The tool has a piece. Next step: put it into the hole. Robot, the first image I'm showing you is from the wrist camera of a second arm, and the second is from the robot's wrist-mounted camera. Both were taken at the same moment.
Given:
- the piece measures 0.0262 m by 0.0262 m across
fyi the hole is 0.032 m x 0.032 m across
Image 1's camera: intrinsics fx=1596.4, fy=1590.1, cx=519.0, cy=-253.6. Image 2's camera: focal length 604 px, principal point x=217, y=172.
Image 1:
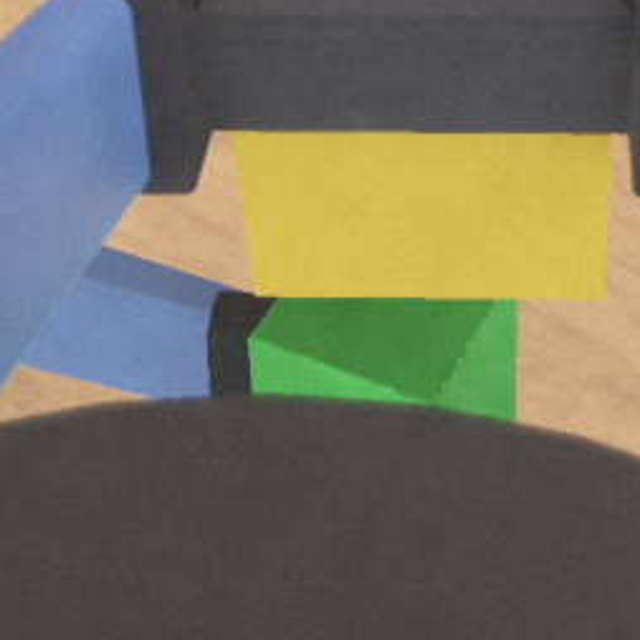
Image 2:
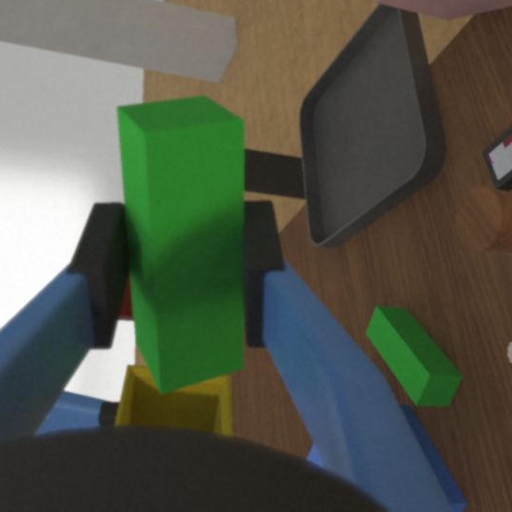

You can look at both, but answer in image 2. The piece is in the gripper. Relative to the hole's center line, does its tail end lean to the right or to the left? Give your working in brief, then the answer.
Leading end at x=187, y=355
50 mm back along its center line: x=181, y=211
If it were straight, that would be at x=207, y=211
The difference has a component of 25.7 px to the left
At about 3.55 px/mm, that's 25.7 / 3.55 = 7.2 mm
Its tail end leans asin(7.2 / 50) = 8° that way, so its leading end points to the right
Final answer: left

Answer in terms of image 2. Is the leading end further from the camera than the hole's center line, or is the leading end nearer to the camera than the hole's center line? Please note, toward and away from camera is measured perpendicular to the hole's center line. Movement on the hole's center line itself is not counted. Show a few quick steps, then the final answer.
Image 2: leading end at x=187, y=355, hole at x=176, y=407
Image 1: leading end at x=387, y=298, hole at x=438, y=161
Let g be the gap along the axis, d the offset away from image 2's camera, and s the offset to the right in image 2
s ≈ 1.4 mm
In image 2 it looks 15.5 mm out along the axis: 0.73 g + 0.68 d = 15.5
In image 1 it looks -7.4 mm across the axis (right is positive): 1.0 d + 0.04 s = -7.4
Solving: g = 28.2 mm, d = -7.5 mm
Final answer: nearer

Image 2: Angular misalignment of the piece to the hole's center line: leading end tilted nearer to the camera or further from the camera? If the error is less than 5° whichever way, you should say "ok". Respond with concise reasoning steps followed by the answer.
If it were straight, the piece would be seen about 52° from end-on
It's seen about 51° from end-on
Its tail end leans 52 - 51 = 1° nearer to the camera, so its leading end points further from the camera
Final answer: ok

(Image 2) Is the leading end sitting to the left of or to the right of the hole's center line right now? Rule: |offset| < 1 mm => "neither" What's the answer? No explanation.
right

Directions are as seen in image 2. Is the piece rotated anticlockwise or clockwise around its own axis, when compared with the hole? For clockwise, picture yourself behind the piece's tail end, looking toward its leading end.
anticlockwise

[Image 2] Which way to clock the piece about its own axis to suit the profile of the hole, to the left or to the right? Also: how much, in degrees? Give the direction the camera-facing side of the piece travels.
23° left

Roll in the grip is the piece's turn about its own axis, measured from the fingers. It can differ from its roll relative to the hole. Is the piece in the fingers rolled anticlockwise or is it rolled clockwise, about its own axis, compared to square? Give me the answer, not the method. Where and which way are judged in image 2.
anticlockwise
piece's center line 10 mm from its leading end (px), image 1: x=388, y=353
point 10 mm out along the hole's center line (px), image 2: x=179, y=384
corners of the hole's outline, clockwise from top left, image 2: x=135, y=371, x=222, y=380, x=223, y=449, x=122, y=439
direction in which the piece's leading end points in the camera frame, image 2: [0.01, 0.92, 0.38]
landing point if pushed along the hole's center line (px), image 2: x=177, y=424
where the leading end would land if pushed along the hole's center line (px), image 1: x=376, y=154
